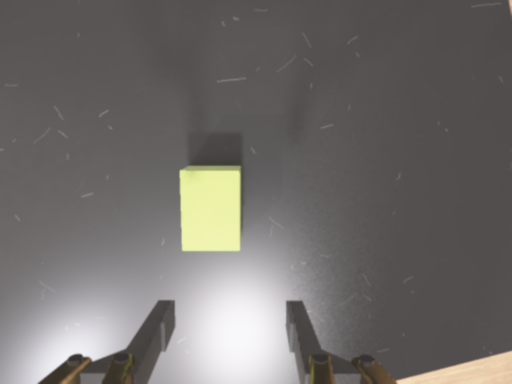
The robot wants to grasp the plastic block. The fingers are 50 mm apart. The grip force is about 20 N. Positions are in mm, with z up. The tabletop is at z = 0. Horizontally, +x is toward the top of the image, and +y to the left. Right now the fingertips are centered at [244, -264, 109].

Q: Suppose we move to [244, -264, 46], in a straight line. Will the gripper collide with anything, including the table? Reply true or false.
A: false

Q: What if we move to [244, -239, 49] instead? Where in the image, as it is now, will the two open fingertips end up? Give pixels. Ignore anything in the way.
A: [154, 266] and [236, 266]

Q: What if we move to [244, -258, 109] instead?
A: [161, 313] and [271, 313]

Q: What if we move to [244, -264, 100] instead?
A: [179, 305] and [284, 305]

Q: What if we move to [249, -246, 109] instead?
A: [133, 303] and [245, 303]

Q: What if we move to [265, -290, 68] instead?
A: [235, 242] and [325, 242]

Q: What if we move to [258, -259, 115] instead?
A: [158, 288] and [273, 289]

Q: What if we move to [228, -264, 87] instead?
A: [185, 321] and [281, 322]

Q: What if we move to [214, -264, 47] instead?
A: [197, 311] and [277, 311]
